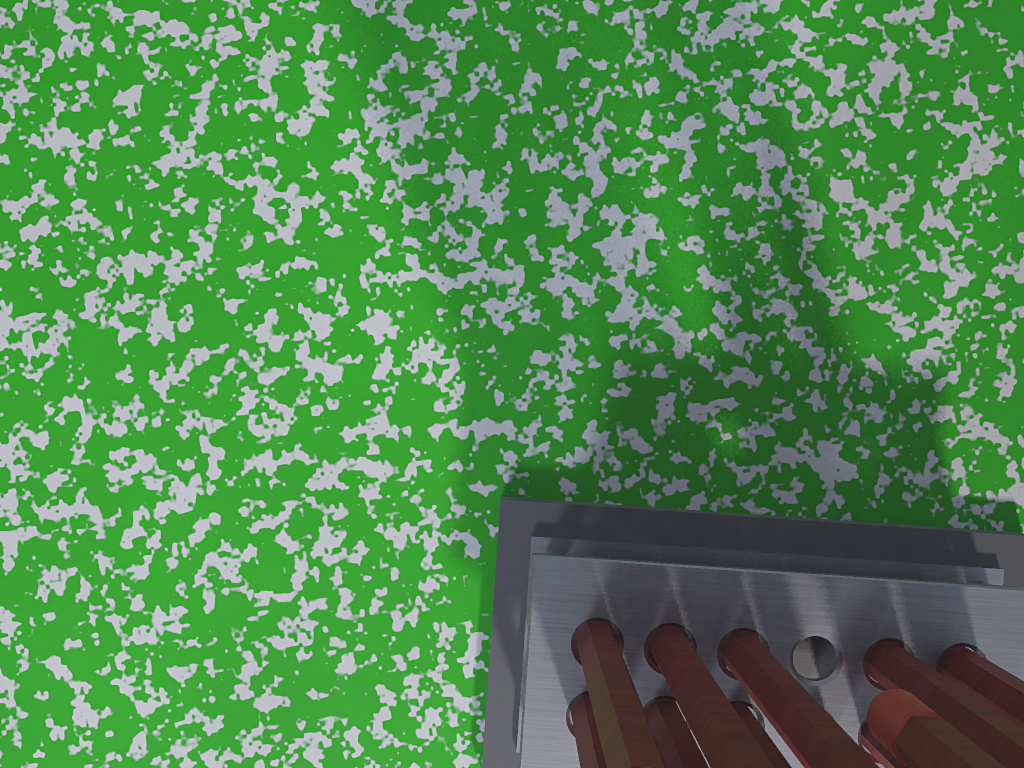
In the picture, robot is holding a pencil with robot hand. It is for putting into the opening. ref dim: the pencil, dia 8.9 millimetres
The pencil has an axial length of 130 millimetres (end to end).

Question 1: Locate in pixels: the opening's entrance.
(816, 659)
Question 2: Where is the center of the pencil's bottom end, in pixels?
(893, 715)
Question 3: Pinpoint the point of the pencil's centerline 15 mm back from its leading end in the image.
(930, 748)
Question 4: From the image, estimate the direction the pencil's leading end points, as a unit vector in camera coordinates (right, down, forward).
[0.00, 0.00, 1.00]
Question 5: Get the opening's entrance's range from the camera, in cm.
24.3 cm
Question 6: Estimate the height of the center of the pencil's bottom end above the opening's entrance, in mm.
59 mm
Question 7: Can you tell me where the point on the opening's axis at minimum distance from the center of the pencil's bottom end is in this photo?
(923, 756)
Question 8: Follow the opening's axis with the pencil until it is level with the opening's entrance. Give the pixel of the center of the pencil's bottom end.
(794, 628)
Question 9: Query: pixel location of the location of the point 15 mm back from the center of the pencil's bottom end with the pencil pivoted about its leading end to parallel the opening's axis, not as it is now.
(930, 748)
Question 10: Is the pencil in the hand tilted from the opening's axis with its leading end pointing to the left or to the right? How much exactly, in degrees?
0°
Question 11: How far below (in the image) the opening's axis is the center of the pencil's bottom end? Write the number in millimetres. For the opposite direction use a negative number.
-6
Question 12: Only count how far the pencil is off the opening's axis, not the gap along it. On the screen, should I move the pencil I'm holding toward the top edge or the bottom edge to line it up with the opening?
bottom
